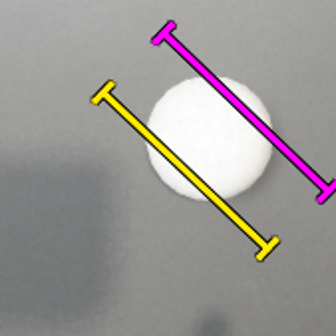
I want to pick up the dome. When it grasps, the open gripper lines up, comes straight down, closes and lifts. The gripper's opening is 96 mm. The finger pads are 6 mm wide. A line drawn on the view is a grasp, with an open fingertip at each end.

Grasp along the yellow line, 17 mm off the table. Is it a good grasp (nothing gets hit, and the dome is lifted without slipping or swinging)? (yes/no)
no
